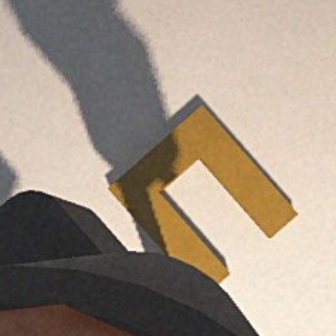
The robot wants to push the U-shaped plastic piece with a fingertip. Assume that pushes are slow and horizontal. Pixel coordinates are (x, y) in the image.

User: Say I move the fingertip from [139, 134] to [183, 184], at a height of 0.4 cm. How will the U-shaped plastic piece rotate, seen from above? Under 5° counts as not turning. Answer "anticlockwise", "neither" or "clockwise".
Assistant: neither
